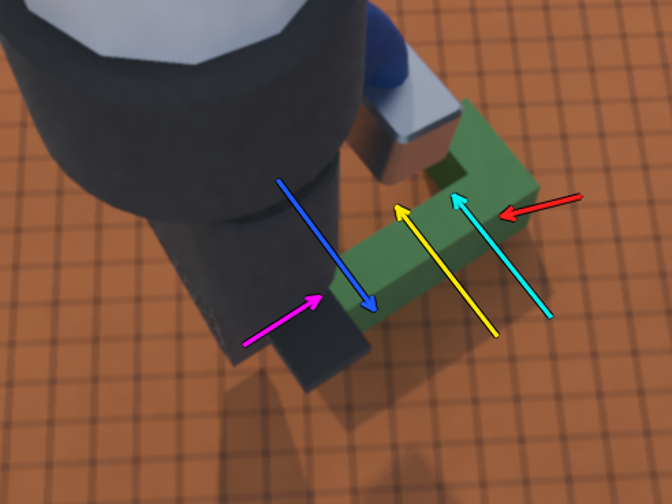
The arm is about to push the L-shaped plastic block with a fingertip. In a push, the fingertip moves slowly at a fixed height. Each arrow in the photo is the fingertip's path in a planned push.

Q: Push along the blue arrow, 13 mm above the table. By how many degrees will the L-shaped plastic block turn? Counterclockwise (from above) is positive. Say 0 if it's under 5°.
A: 26
